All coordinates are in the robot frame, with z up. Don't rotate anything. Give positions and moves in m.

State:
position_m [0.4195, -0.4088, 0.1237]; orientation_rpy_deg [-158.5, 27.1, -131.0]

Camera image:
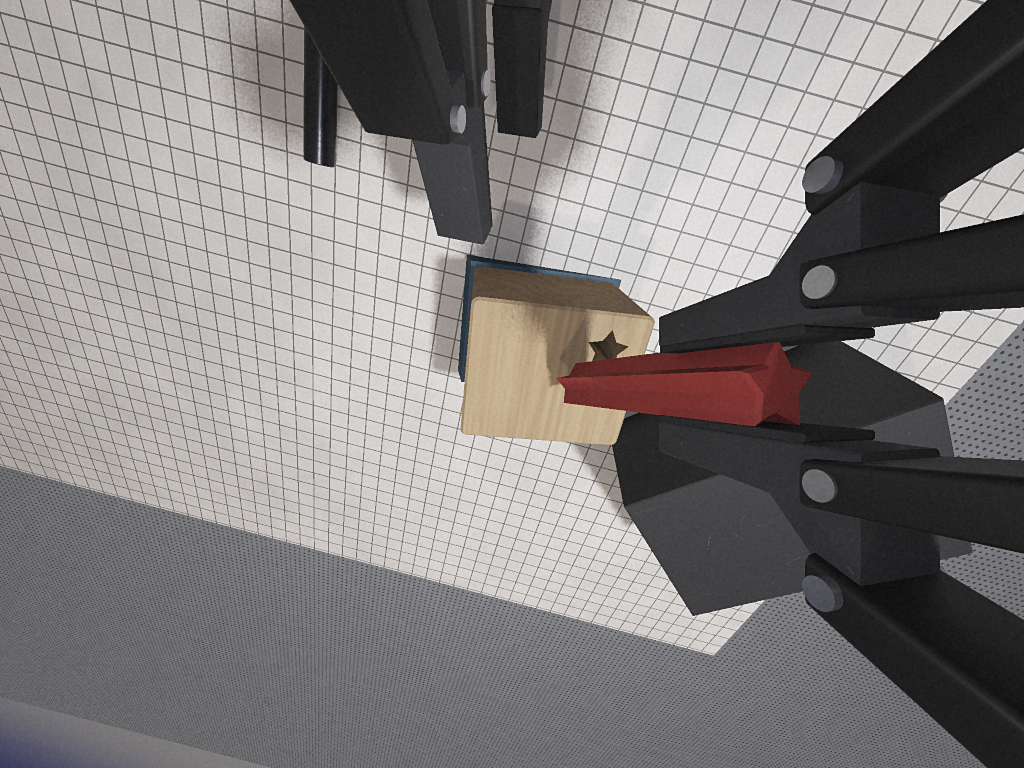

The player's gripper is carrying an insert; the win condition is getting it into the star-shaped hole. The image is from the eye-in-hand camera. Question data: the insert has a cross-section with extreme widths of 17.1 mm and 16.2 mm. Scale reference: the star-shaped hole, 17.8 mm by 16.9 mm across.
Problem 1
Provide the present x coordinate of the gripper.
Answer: 0.4195 m
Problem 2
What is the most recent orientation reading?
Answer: [-158.5, 27.1, -131.0]
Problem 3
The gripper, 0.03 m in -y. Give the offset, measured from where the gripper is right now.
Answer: [0.0000, -0.0300, 0.0000]
